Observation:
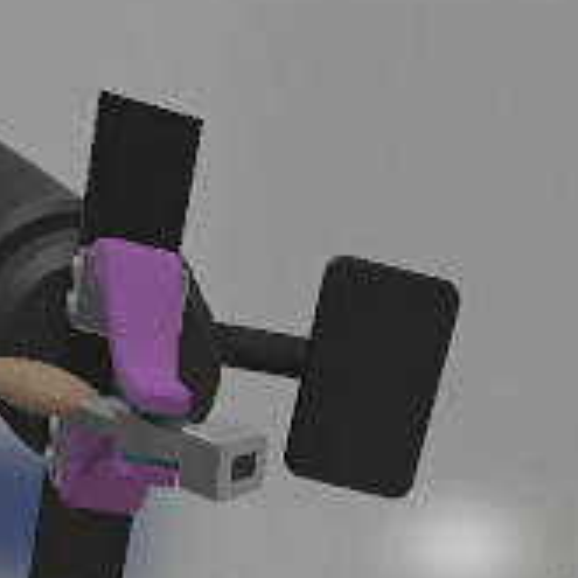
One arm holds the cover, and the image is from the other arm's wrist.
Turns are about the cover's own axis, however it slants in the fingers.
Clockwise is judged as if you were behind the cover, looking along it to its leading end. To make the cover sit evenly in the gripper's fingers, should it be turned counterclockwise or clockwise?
Counterclockwise
